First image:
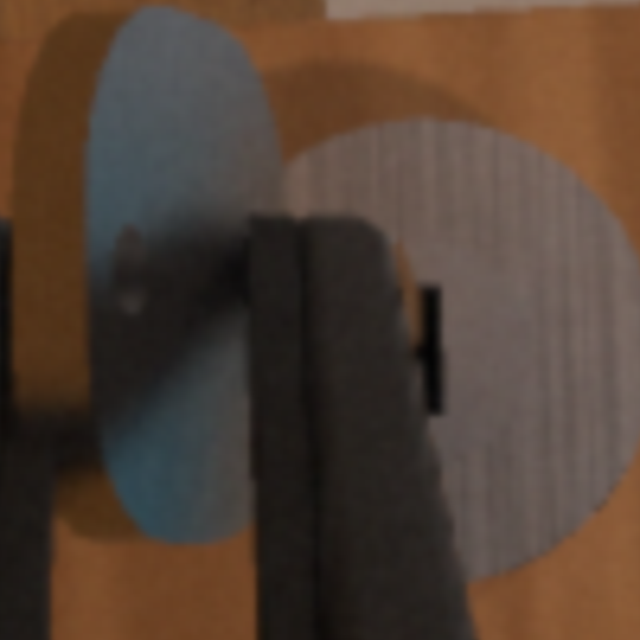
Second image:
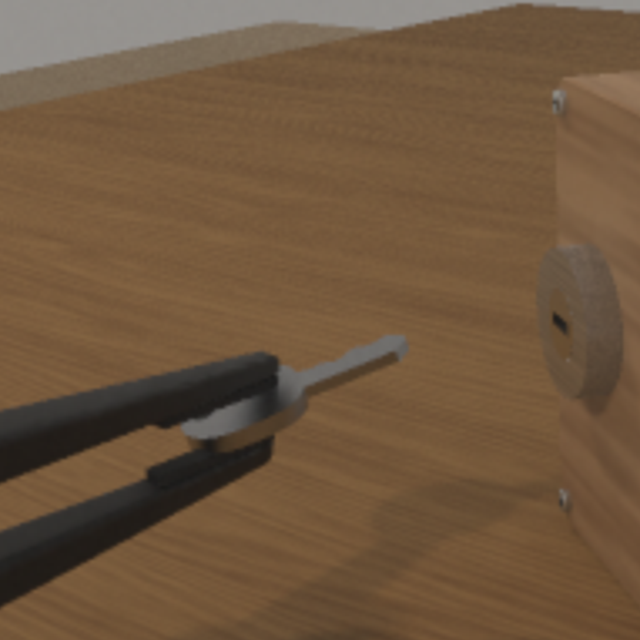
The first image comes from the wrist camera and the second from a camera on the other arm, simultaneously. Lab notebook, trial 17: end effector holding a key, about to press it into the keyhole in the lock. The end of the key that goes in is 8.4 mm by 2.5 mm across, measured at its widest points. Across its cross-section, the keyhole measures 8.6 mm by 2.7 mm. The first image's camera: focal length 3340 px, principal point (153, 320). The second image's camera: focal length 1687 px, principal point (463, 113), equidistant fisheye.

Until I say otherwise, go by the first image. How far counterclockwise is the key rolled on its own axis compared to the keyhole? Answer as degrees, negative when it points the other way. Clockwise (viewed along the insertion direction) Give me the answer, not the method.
-2

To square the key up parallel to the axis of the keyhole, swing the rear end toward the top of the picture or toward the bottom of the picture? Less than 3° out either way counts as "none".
none

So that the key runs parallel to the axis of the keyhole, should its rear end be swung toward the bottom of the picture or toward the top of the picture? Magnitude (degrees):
Up, 1°

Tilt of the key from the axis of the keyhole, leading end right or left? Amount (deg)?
Right, 16°

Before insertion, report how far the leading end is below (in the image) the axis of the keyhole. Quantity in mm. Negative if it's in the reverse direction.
0.0

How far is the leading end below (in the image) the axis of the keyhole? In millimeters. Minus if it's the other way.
0.0
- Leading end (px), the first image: (397, 314)
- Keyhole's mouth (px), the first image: (422, 351)
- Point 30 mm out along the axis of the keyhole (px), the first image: (400, 315)
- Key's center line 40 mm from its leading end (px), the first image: (103, 270)
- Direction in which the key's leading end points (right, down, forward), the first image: [0.39, 0.05, 0.92]
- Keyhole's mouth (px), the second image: (560, 323)
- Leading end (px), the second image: (406, 342)
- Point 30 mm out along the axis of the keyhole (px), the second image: (412, 341)
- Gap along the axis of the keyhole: 31.3 mm
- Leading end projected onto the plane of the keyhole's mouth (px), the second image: (560, 324)
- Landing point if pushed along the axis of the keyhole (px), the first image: (421, 351)

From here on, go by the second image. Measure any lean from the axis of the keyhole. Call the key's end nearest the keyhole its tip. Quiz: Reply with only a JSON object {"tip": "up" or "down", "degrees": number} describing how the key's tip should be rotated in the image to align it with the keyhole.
{"tip": "down", "degrees": 16}

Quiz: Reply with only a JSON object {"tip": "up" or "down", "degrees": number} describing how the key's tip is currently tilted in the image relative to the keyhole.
{"tip": "up", "degrees": 16}
